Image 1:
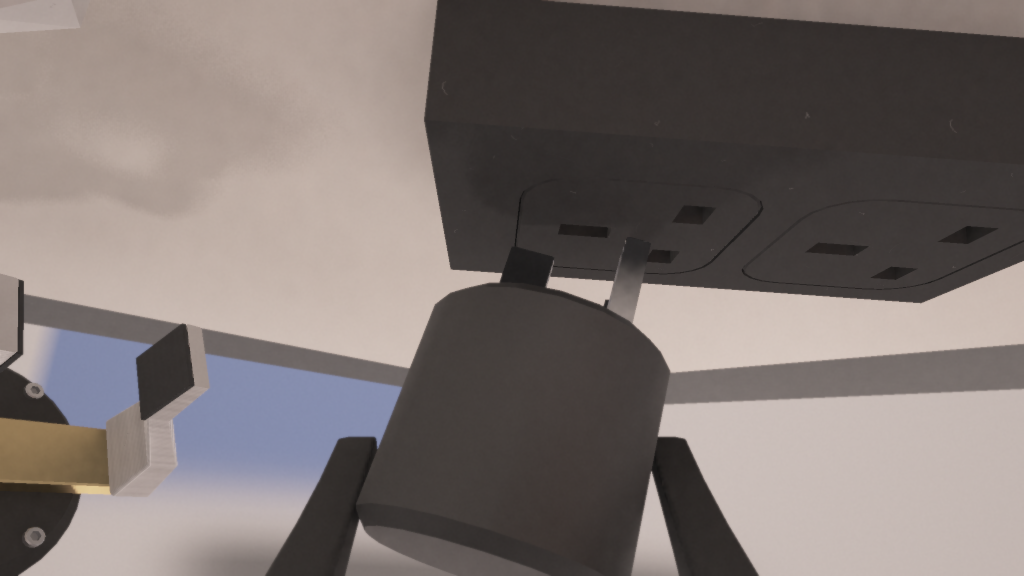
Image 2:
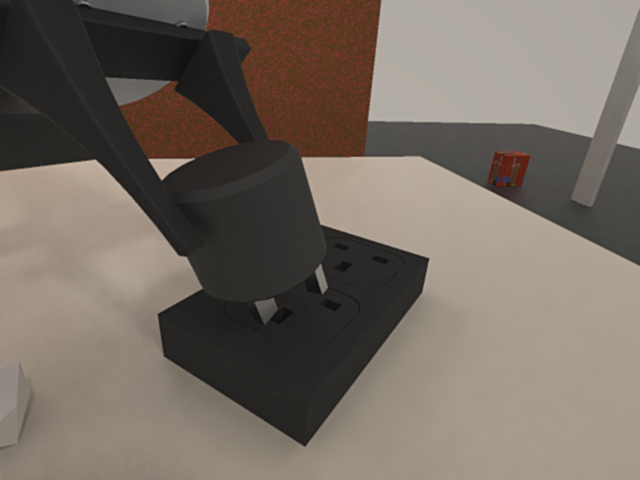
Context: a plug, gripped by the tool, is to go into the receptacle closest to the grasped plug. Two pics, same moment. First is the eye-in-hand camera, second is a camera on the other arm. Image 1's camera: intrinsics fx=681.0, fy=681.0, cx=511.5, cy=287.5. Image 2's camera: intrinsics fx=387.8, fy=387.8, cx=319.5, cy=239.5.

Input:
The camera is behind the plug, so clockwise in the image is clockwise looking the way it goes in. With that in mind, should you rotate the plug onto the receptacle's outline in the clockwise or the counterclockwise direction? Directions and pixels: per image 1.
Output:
Rotate it in the clockwise direction.
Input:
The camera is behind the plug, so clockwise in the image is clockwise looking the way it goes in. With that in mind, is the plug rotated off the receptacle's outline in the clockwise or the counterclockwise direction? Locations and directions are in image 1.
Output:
It's rotated off in the counterclockwise direction.
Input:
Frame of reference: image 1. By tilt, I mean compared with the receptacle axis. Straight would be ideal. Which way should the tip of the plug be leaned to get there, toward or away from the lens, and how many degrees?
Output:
Toward the lens, 14°
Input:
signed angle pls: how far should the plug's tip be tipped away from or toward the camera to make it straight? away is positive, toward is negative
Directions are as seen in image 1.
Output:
-14°
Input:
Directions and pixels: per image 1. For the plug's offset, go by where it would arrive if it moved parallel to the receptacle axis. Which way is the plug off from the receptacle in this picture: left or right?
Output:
left
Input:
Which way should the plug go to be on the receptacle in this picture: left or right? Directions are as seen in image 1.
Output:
right
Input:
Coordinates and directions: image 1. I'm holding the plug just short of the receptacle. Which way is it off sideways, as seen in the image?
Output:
Left.
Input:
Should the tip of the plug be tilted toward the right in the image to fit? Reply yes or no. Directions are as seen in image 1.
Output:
no
